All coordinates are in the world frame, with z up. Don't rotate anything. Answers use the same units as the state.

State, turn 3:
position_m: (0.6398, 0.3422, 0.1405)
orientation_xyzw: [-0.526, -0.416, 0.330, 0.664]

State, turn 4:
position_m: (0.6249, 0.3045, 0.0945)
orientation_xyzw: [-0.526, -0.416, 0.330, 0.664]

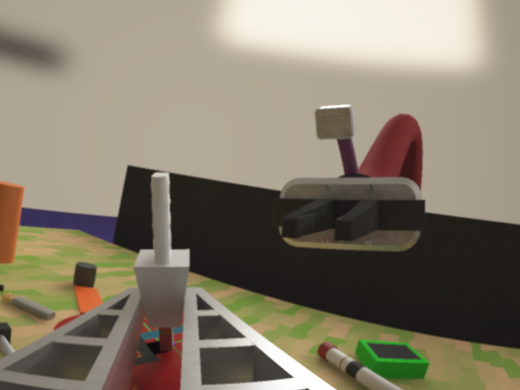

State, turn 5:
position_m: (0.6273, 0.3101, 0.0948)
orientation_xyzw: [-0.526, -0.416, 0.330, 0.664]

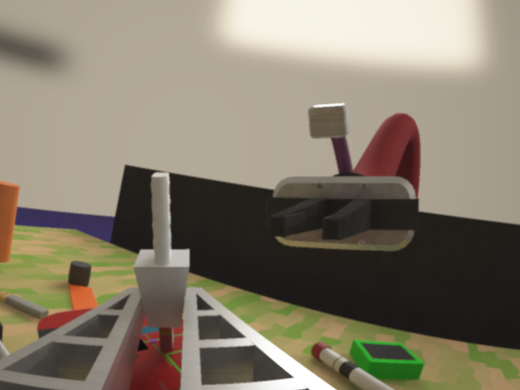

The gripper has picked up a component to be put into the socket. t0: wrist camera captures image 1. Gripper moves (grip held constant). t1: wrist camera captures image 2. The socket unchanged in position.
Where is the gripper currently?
(0.6273, 0.3101, 0.0948)
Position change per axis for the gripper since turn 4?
(0.0024, 0.0056, 0.0003)
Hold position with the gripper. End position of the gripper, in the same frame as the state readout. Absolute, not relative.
(0.6273, 0.3101, 0.0948)
